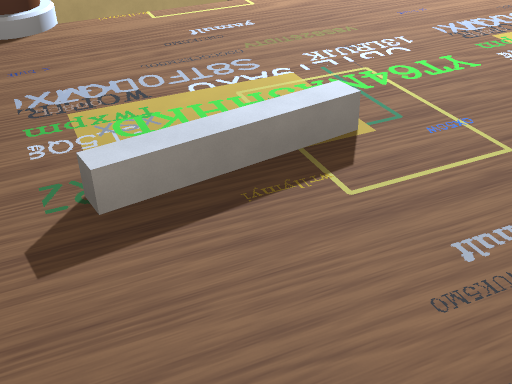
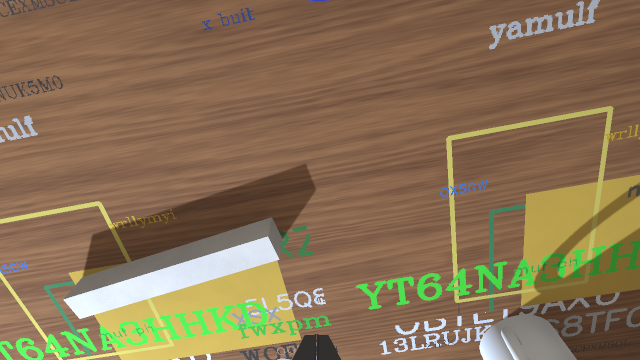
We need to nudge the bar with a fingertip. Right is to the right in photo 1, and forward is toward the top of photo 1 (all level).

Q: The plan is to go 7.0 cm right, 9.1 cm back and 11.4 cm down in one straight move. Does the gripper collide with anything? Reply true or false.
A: false
